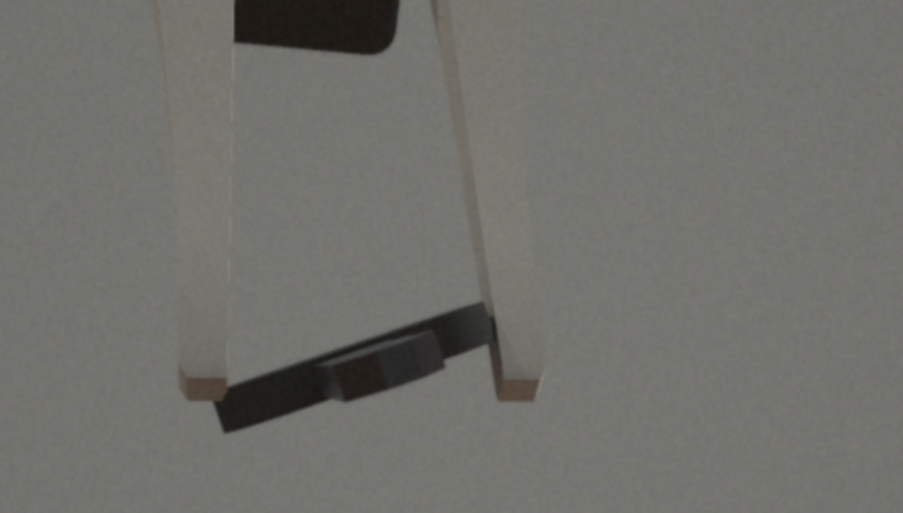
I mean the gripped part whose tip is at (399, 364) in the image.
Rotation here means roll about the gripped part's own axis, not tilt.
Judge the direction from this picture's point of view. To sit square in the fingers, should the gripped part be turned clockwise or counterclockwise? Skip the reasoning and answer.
clockwise

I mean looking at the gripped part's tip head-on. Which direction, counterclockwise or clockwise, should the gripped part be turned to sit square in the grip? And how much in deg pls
clockwise, 19°

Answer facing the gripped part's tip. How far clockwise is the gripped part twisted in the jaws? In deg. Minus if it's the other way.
-19
